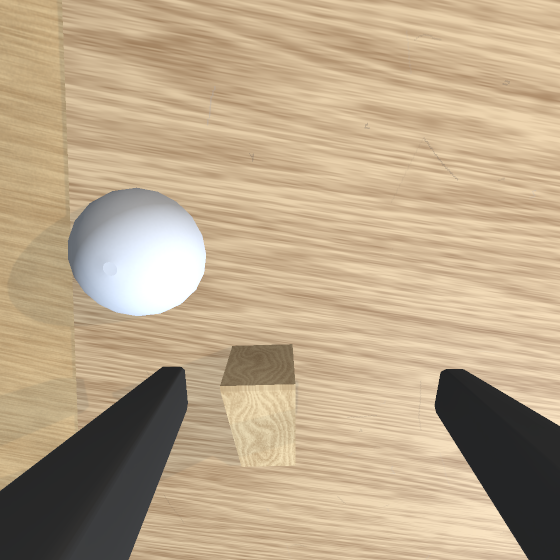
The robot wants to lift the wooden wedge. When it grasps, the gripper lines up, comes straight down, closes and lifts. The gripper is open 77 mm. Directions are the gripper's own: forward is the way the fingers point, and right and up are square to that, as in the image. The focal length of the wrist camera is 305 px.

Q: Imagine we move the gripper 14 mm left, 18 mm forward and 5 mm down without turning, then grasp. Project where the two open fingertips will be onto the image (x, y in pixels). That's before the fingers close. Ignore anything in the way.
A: [163, 368] and [373, 370]

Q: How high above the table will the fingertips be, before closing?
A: 7 mm

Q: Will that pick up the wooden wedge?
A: Yes.

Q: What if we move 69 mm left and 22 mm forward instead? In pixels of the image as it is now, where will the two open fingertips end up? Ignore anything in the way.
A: [19, 348] and [224, 350]

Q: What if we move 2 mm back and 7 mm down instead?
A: [186, 408] and [436, 410]
